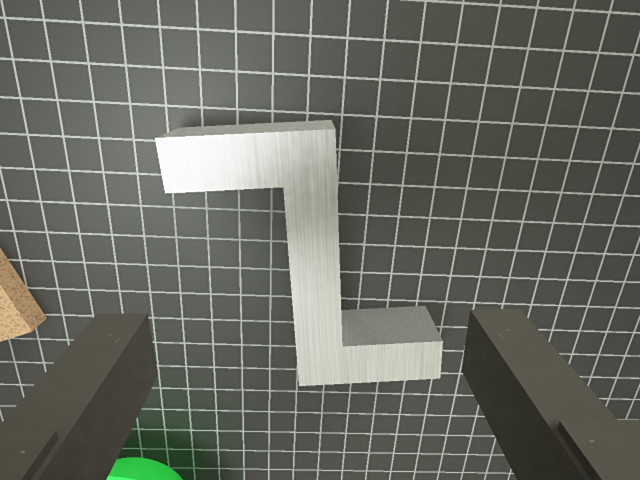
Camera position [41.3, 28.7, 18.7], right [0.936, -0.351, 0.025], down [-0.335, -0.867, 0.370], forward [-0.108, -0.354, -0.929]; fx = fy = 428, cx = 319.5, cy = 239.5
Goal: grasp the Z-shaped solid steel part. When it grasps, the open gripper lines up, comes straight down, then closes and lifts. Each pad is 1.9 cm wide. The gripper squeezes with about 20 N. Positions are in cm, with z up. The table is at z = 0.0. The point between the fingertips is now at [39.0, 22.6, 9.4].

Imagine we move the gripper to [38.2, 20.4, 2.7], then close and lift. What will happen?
It's held firmly, and lifts cleanly.
